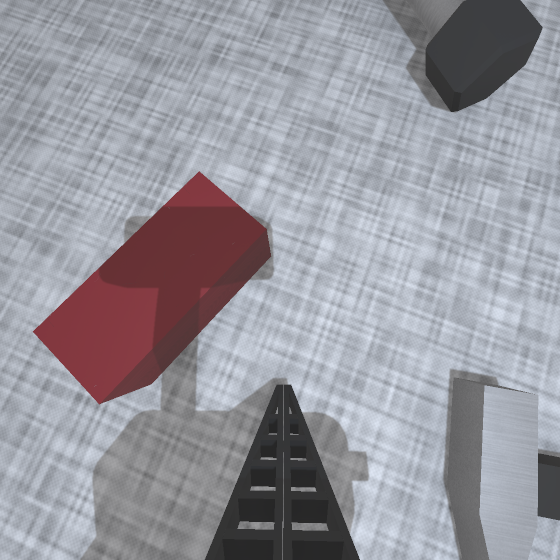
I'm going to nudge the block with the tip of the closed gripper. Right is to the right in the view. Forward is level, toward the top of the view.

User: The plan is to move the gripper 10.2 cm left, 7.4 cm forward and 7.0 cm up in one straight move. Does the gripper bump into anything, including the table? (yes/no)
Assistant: yes
